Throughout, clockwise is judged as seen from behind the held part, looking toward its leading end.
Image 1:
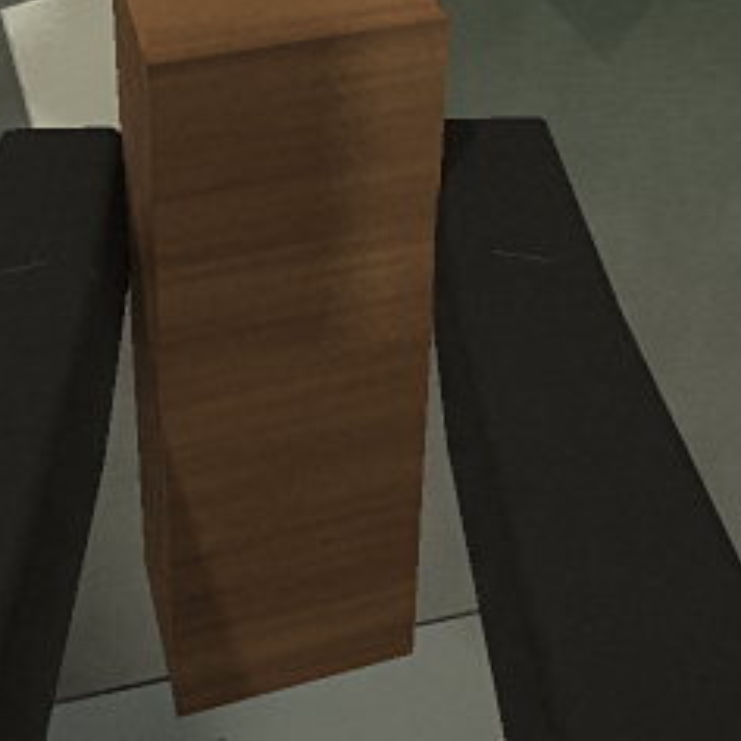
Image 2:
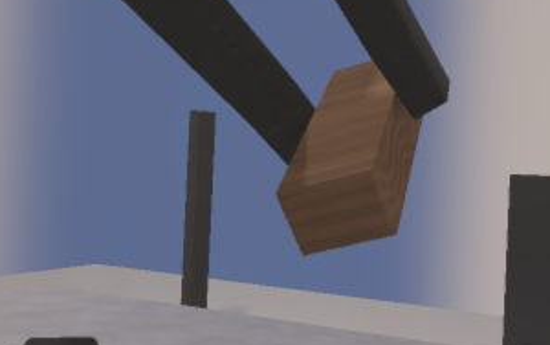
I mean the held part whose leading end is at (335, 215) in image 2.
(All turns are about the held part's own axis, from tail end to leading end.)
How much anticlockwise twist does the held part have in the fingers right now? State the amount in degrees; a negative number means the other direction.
15
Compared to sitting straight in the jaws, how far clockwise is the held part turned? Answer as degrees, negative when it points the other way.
-15
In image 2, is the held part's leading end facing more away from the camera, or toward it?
Toward
